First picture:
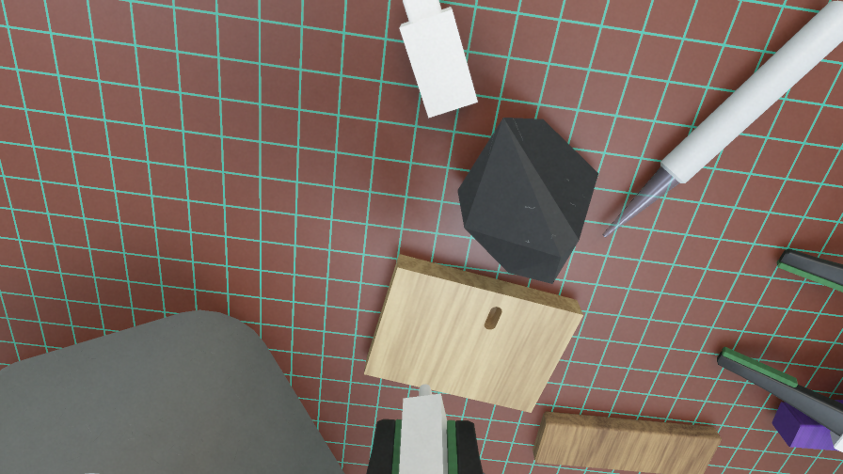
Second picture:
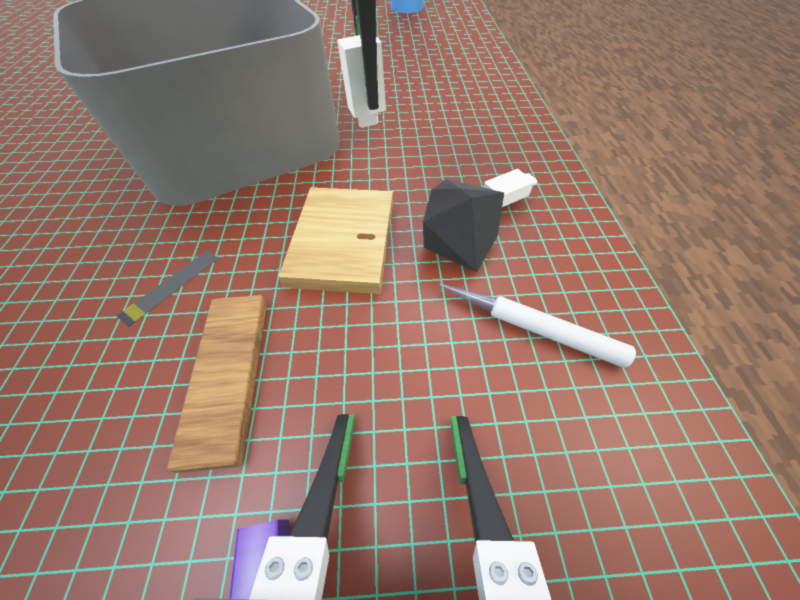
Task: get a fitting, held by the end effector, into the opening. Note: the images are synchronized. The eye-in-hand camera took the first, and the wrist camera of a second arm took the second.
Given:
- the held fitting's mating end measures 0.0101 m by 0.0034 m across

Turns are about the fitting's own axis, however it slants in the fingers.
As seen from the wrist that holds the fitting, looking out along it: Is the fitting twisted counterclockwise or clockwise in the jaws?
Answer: counterclockwise
